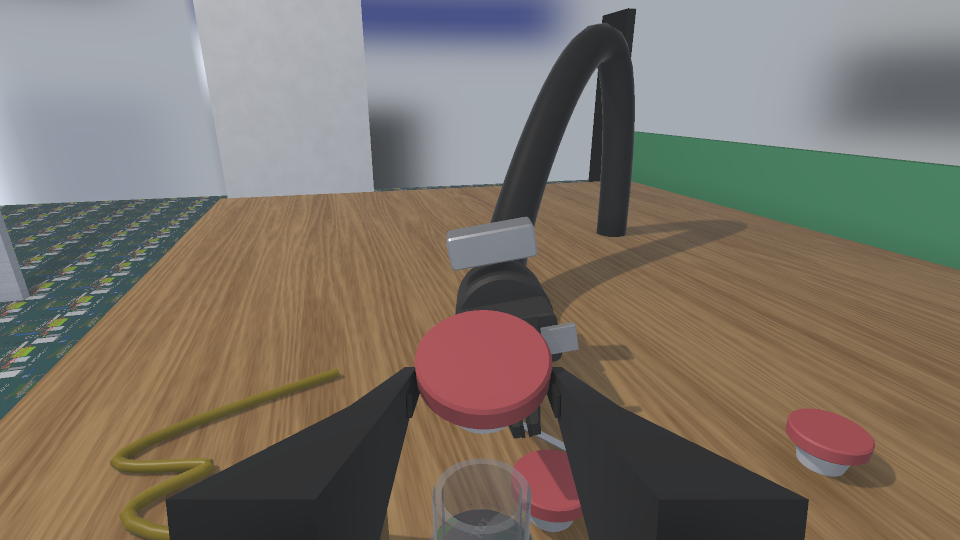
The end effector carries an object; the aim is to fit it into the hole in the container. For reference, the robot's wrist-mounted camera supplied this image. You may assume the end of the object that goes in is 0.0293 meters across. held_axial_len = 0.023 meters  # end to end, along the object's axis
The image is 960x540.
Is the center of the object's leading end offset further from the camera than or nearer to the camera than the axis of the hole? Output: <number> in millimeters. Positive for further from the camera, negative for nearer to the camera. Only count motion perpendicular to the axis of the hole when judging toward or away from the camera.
-4

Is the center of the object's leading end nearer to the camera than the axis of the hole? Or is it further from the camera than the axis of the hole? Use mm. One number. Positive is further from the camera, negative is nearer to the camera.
-4

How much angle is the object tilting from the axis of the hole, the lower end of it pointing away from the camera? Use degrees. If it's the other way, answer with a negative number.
19

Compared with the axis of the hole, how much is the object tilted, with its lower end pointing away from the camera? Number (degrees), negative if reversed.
19
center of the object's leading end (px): (483, 401)

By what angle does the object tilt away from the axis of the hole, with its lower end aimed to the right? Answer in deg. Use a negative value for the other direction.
0
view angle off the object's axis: 37°
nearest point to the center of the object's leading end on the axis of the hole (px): (483, 394)
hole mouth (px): (482, 492)
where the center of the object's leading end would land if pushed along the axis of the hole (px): (482, 501)
